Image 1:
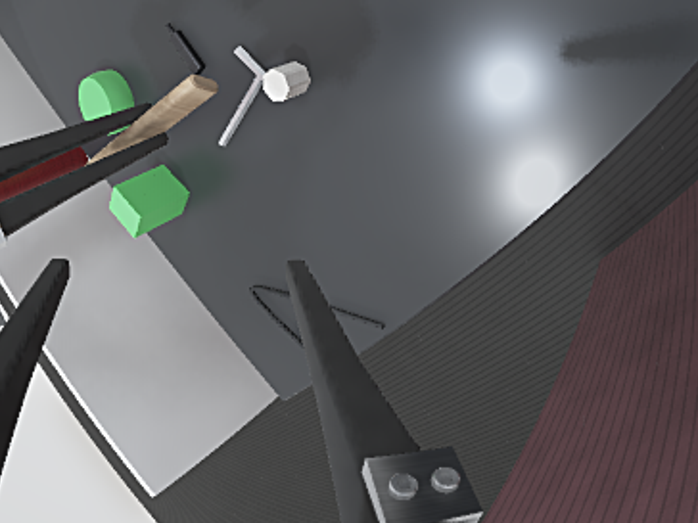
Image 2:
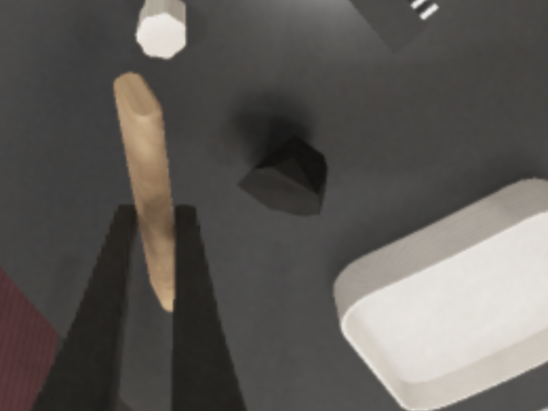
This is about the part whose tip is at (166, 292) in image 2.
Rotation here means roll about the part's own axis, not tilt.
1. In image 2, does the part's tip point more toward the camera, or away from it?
away

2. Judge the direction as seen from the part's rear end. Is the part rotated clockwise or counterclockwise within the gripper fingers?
counterclockwise

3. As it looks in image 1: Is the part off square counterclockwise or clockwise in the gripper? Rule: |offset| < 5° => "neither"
clockwise

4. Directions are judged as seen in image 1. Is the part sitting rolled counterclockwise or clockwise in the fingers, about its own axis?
clockwise

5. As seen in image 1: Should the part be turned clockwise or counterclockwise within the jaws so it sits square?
counterclockwise
